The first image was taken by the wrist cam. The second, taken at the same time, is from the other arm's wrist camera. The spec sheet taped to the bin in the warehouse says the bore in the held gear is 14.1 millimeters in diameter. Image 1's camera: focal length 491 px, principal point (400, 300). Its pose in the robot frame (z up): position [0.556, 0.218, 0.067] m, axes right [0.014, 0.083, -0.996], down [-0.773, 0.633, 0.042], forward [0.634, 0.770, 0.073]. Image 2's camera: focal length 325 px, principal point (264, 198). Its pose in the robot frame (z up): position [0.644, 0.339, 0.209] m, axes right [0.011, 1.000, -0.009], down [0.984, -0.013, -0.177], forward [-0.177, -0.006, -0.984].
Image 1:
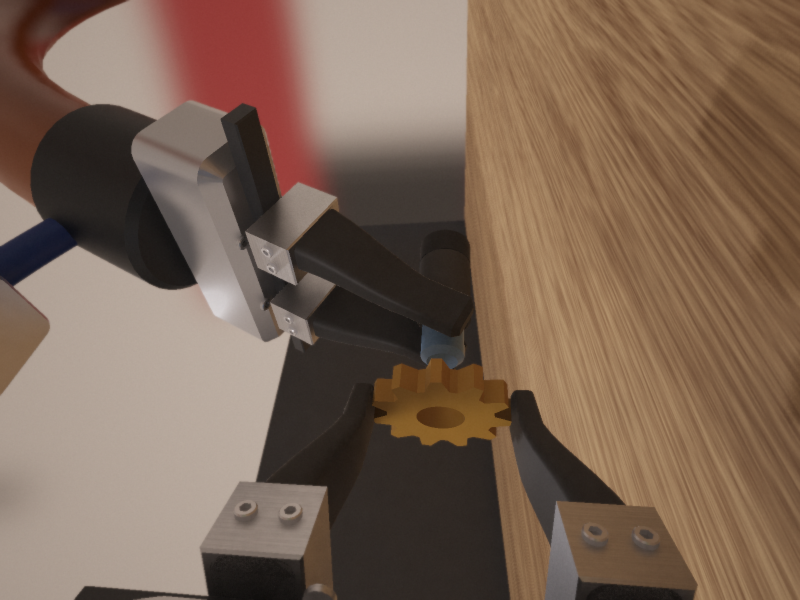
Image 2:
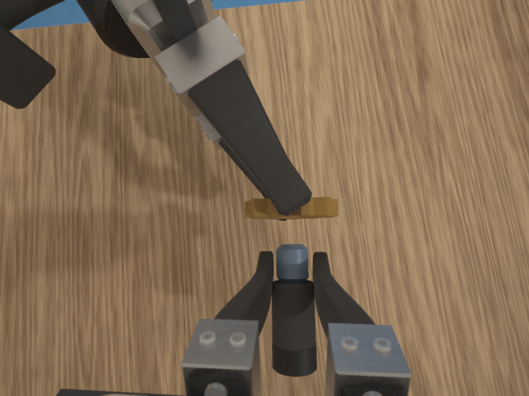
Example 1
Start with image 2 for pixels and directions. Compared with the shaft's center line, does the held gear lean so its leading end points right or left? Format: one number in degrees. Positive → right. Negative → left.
0.0
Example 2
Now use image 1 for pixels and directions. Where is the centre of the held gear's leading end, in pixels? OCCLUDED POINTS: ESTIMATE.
(441, 395)
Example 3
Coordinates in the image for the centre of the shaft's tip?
(442, 362)
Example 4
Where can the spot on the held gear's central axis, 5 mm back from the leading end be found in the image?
(440, 410)
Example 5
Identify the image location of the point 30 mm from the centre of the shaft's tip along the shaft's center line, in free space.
(439, 454)
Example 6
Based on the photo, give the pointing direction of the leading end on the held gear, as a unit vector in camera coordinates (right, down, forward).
[0.08, -0.77, 0.63]
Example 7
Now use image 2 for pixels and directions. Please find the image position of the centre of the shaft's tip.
(291, 244)
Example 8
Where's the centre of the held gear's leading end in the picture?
(291, 217)
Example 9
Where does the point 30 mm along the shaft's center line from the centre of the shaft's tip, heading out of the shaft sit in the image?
(290, 176)
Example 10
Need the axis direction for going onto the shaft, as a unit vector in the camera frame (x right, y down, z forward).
[0.01, 0.99, -0.11]
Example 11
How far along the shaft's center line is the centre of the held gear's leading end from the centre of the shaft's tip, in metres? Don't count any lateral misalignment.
0.0117 m
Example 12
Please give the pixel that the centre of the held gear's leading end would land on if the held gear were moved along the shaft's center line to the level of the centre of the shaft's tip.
(291, 244)
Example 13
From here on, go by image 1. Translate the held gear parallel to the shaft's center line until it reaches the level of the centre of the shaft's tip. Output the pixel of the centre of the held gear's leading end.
(442, 362)
